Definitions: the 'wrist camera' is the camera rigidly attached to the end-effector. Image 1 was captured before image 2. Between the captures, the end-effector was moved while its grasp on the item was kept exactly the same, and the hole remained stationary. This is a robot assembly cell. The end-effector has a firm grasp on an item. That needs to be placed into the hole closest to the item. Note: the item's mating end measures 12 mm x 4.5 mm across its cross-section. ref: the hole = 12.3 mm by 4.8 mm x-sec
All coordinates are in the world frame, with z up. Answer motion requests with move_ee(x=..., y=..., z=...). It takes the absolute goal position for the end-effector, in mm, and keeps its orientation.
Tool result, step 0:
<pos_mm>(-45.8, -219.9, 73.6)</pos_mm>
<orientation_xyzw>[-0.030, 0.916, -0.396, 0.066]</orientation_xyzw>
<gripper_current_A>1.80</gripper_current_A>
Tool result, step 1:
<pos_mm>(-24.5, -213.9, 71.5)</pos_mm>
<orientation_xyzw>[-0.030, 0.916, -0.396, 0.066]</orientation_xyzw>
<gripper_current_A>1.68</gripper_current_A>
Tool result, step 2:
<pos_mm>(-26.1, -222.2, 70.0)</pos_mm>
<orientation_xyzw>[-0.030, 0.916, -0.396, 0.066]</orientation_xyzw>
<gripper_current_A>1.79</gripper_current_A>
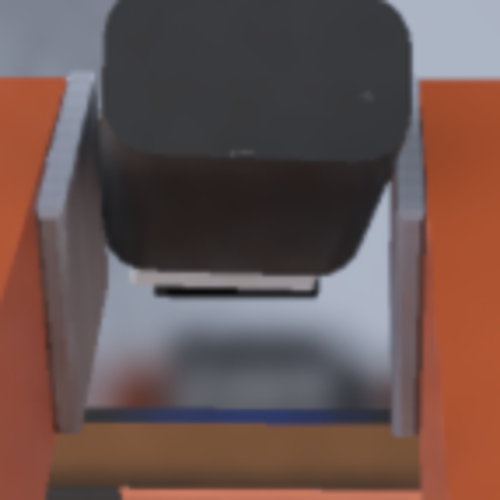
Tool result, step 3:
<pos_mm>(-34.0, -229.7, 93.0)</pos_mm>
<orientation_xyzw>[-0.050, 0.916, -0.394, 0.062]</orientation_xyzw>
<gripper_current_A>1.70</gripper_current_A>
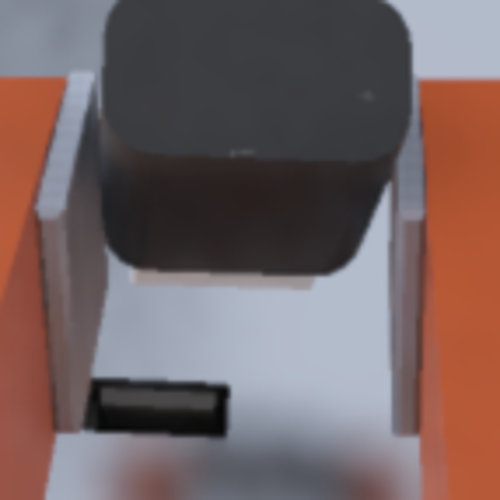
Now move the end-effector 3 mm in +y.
move_ee(x=-34.0, y=-226.7, z=93.0)
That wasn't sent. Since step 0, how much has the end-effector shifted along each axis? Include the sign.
(11.8, -9.8, 19.4)
